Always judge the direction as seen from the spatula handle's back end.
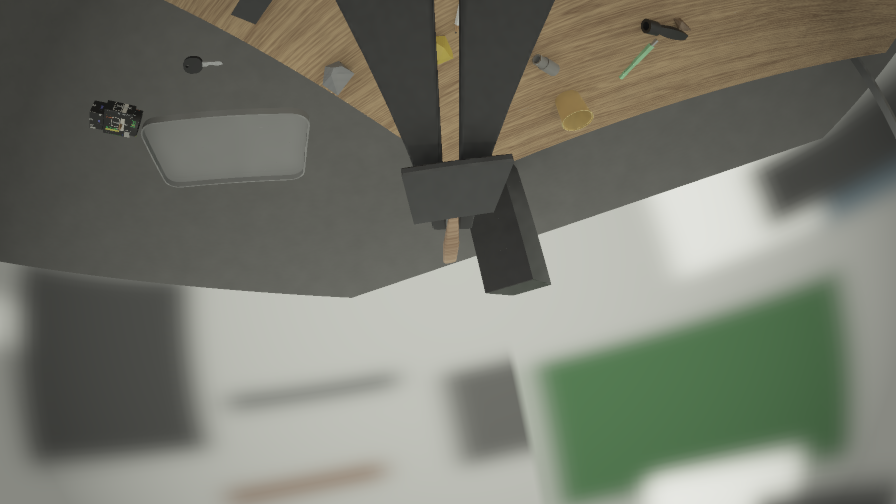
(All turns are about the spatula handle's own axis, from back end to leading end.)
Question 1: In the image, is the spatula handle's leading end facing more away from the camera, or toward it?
Away
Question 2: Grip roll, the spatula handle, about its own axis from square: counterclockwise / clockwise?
Counterclockwise
